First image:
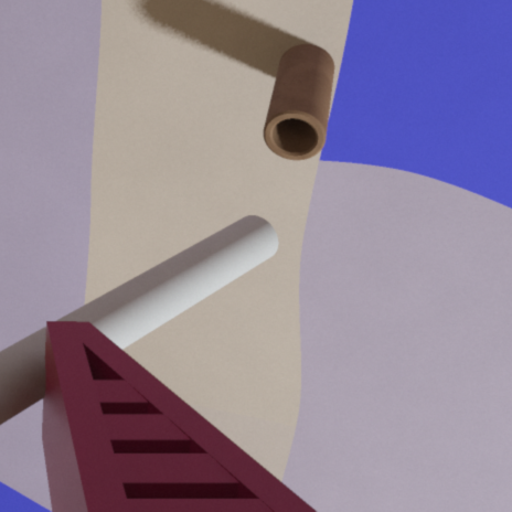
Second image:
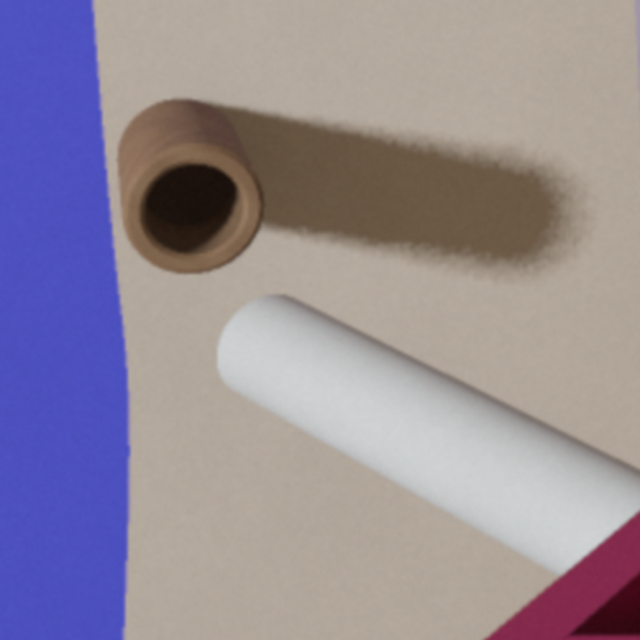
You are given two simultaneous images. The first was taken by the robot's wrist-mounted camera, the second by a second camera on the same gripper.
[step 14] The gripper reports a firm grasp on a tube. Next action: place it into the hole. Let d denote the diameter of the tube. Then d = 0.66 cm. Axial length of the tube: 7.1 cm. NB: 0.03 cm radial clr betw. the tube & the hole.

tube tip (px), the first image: (257, 236)
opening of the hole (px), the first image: (293, 136)
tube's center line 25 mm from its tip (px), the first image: (148, 300)
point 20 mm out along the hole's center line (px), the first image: (281, 202)
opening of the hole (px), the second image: (194, 209)
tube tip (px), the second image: (265, 344)
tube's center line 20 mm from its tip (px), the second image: (459, 447)
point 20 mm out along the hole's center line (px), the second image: (209, 263)
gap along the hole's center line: 33.3 mm
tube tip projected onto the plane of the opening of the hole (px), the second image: (230, 240)
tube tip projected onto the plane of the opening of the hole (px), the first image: (281, 121)

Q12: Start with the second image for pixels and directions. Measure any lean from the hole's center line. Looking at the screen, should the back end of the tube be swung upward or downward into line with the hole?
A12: upward

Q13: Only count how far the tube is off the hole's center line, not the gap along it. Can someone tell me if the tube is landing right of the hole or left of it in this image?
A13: It's landing right of it.

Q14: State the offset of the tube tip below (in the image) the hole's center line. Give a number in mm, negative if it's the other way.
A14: 2.6

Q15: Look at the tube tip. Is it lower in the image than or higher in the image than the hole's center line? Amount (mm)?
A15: lower, 2.6 mm

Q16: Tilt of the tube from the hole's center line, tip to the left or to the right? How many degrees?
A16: left, 26°

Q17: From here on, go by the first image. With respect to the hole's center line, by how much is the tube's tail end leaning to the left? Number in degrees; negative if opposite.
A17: 26

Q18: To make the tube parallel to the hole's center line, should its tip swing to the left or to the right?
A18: left
